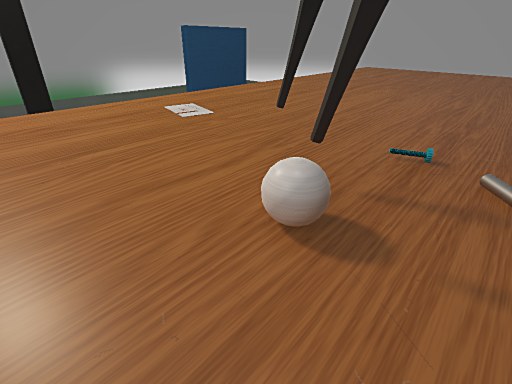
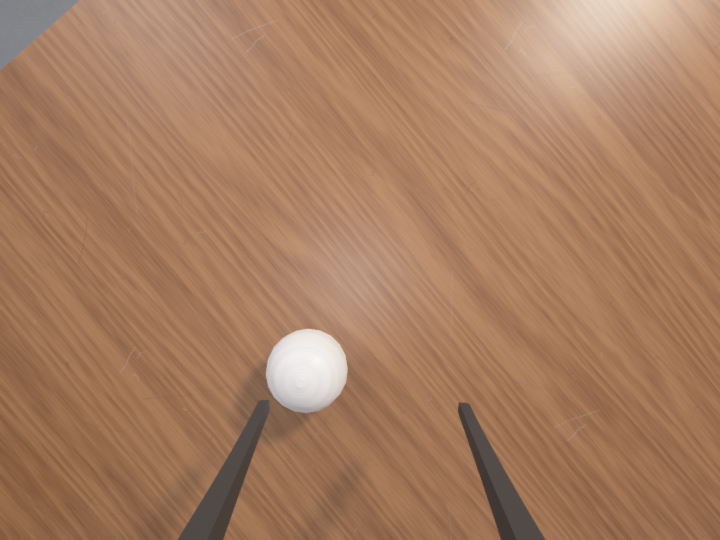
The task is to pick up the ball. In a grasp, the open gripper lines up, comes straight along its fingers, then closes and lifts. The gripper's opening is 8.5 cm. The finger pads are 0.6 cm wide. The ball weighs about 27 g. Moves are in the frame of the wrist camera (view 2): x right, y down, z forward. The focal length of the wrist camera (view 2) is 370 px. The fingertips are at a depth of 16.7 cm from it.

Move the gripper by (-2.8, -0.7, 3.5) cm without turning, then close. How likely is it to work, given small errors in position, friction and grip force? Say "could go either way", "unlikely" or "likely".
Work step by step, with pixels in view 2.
Open fingertips: (233, 368) and (389, 370)
Their height above the table: 2.4 cm
Way in: clear.
The fingers overlap it by 2.0 cm from their tips.
Width at the pads: 4.3 cm
Once gripped, the pads press on it about 10° from head-on.
Weight: about 27 g
Center of mass: (307, 369)
The pads can hold that.
Answer: likely
